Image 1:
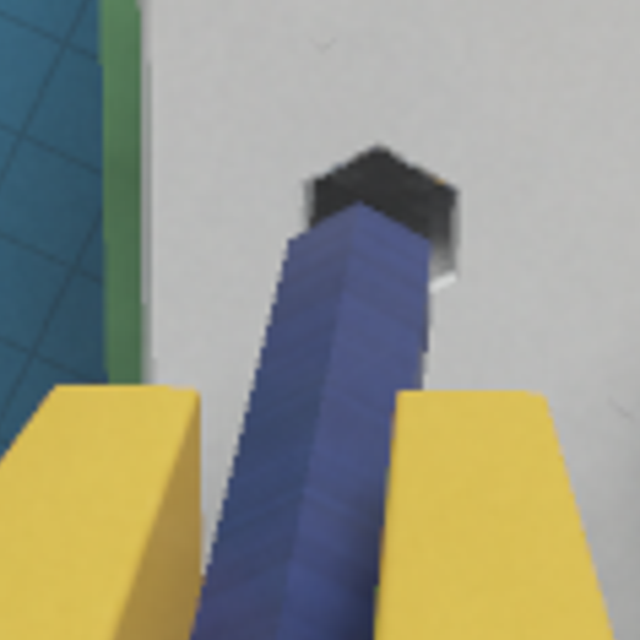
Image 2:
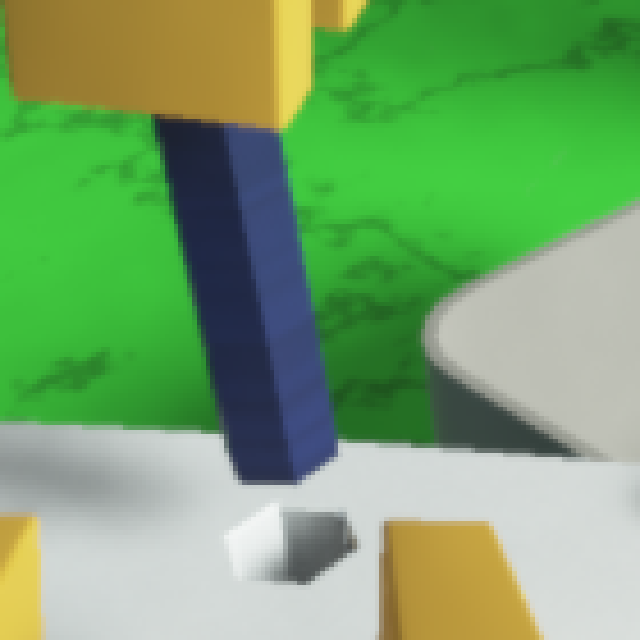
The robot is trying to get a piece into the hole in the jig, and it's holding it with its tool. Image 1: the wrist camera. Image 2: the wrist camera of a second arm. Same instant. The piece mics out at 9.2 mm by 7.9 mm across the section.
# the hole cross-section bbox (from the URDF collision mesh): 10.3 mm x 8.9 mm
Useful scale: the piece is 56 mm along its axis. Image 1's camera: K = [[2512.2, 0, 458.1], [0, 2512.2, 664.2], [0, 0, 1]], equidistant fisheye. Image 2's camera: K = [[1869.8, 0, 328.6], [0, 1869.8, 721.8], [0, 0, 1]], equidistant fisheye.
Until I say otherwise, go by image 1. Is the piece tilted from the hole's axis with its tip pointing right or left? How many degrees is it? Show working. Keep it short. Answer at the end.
Tip at [361, 274]
30 mm back along its center line: [313, 537]
If it were straight, that would be at [332, 521]
The difference has a component of 17.0 px left
At about 22.03 px/mm, that's 17.0 / 22.03 = 0.8 mm
Its rear end leans asin(0.8 / 30) = 2° that way, so its tip points right
=> 2° right
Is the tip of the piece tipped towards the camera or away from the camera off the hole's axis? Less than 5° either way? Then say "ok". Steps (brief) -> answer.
If it were straight, the piece would be seen about 22° from end-on
It's seen about 24° from end-on
Its rear end leans 24 - 22 = 2° away from the camera, so its tip points towards the camera
=> ok
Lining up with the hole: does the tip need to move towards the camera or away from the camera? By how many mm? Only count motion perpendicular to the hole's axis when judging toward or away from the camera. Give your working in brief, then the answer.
Image 1: tip at [361, 274], hole at [377, 232]
Image 2: tip at [283, 459], hole at [291, 541]
Let g be the gap along the axis, d the offset away from image 1's camera, and s the offset to the right in image 1
s ≈ -0.6 mm
In image 1 it looks 2.4 mm out along the axis: 0.36 g + 0.93 d + 0.01 s = 2.4
In image 2 it looks 6.3 mm out along the axis: 0.79 g + 0.29 d - 0.54 s = 6.3
Solving: g = 7.7 mm, d = -0.4 mm
=> 0.4 mm away
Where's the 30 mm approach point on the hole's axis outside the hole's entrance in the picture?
[353, 455]
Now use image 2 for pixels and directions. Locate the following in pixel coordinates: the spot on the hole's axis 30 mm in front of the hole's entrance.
[227, 205]
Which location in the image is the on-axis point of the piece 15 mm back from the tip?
[248, 287]
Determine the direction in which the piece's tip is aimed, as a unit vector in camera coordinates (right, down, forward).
[0.15, 0.74, 0.66]
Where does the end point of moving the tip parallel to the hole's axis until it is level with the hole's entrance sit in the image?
[297, 537]
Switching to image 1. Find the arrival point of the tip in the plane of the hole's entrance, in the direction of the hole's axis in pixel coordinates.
[366, 226]
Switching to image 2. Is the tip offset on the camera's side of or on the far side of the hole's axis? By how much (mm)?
0.4 mm to the far side
